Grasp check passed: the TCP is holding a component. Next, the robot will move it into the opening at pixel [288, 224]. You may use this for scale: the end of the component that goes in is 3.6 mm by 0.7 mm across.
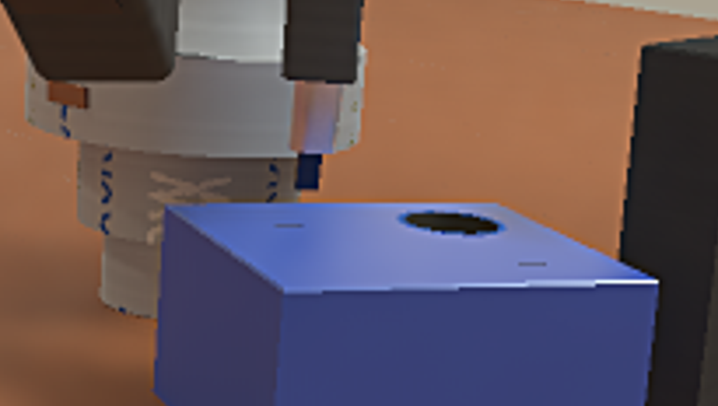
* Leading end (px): (305, 190)
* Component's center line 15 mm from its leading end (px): (318, 92)
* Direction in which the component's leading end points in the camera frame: [-0.14, 0.97, 0.21]
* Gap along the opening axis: 3.0 mm
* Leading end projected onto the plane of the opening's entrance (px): (304, 209)
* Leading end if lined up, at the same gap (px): (290, 204)

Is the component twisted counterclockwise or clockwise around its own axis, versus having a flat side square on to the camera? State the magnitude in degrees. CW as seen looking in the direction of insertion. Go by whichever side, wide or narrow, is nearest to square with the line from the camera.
Unclear from this view: probably between 19° clockwise and 49° counterclockwise. A closer look or another angle would help.

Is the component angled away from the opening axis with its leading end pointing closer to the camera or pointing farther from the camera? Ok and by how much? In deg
Can't tell exactly from this view: probably between 8° closer and 26° farther. I'd look again from closer, or from another side.

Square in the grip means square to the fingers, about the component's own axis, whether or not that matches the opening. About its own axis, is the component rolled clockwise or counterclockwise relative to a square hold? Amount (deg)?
Unclear from this view: somewhere between 9° clockwise and 58° counterclockwise. I'd look again from closer, or from another side.

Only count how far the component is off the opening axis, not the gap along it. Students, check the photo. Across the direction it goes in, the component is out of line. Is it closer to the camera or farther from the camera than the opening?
Farther

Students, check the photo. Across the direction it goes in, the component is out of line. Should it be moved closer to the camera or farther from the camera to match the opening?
Closer

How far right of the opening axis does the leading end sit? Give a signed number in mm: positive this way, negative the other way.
2.1

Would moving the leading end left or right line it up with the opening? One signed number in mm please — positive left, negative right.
2.1

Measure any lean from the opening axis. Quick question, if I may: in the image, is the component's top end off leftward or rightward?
It is off 3° rightward.

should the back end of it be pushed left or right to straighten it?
left

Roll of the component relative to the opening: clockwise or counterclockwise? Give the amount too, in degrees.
Hard to tell from this view: probably between 8° clockwise and 59° counterclockwise. A closer look or another angle would help.
